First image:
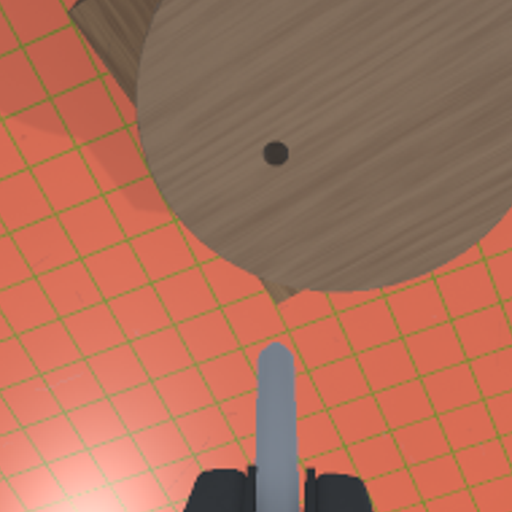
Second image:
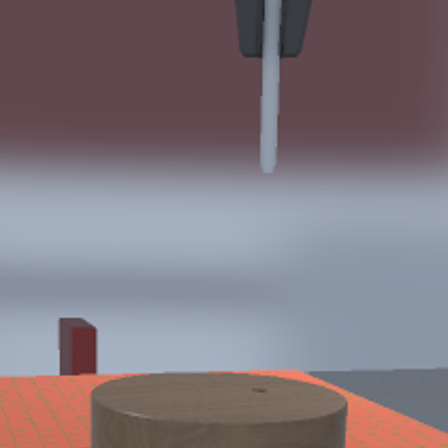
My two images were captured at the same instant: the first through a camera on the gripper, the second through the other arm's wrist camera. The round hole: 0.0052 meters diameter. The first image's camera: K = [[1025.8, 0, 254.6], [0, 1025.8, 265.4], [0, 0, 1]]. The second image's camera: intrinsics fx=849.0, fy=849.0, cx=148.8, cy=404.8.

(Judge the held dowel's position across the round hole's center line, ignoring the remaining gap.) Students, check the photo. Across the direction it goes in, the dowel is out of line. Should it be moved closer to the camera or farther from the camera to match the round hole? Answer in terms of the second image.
Closer
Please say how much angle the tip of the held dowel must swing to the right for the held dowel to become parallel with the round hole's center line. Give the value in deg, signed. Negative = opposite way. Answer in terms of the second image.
-1
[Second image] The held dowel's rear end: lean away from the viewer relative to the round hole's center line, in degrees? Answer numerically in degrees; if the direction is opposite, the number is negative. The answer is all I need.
-1
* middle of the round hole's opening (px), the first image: (275, 153)
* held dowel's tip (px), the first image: (275, 350)
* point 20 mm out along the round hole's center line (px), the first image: (274, 193)
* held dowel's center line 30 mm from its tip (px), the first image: (276, 486)
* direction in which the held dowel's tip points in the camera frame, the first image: [0.01, -0.44, 0.90]
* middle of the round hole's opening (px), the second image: (259, 390)
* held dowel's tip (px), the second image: (267, 173)
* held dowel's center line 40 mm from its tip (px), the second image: (272, 34)
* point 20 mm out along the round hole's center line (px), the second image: (262, 328)
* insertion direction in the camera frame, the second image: [-0.02, 0.98, 0.21]
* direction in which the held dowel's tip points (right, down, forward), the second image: [0.00, 0.97, 0.23]
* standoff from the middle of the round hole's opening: 67.7 mm
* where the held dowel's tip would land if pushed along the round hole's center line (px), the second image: (257, 388)
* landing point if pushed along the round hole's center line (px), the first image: (280, 170)
